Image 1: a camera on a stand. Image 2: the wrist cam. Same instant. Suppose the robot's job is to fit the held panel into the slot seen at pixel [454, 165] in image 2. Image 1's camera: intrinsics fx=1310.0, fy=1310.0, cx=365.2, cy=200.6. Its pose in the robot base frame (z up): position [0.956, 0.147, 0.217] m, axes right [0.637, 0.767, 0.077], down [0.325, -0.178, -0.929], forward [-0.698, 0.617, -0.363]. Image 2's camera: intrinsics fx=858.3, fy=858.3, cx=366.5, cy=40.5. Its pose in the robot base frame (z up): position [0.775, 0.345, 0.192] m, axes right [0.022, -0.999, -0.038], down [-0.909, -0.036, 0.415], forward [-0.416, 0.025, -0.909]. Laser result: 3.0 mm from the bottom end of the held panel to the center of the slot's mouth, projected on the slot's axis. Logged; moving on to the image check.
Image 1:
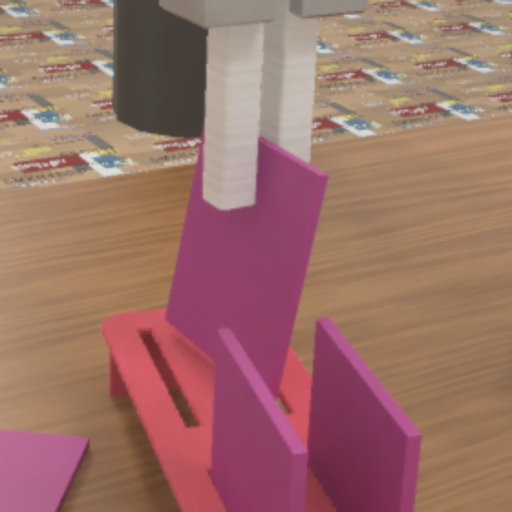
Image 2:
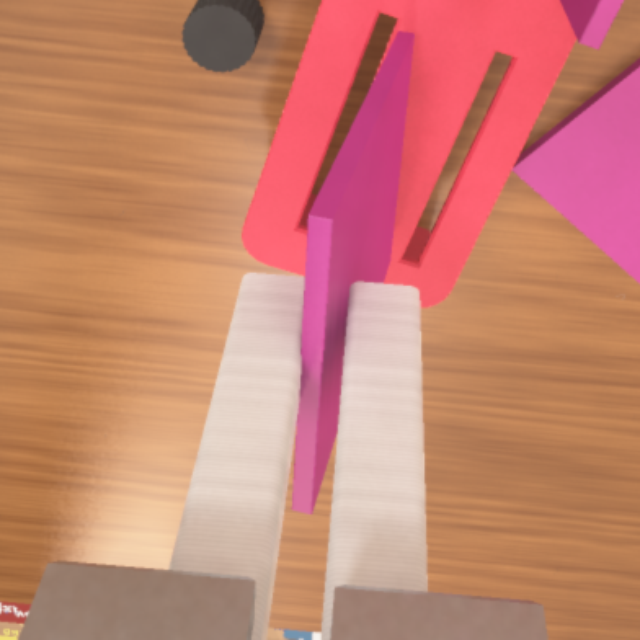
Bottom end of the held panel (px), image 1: (217, 360)
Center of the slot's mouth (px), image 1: (168, 374)
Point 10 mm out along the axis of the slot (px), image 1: (169, 343)
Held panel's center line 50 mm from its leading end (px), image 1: (251, 200)
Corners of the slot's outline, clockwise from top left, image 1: (138, 329), (151, 328), (202, 424), (187, 426)
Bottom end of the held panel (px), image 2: (394, 152)
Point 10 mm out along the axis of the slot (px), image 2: (457, 191)
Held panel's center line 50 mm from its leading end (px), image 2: (339, 300)
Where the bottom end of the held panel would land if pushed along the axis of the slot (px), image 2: (394, 144)
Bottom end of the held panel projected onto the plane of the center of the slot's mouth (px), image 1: (216, 369)

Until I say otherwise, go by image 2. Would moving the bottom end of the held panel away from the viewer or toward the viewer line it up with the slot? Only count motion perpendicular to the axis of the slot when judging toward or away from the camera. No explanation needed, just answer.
Away

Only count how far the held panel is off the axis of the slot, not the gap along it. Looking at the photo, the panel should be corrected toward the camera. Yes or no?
No

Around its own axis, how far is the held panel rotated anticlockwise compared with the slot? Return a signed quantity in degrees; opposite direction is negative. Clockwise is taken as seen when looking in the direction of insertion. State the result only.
15

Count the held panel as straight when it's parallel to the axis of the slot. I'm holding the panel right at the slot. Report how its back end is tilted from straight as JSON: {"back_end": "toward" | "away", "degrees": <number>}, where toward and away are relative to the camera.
{"back_end": "toward", "degrees": 2}

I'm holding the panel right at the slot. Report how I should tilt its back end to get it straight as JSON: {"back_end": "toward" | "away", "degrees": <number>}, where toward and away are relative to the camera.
{"back_end": "away", "degrees": 2}

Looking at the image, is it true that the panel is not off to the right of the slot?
Yes

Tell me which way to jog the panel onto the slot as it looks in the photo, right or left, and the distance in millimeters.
Right, 13 millimeters

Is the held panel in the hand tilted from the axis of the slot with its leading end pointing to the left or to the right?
Right

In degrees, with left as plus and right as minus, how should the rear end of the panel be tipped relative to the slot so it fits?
-10°
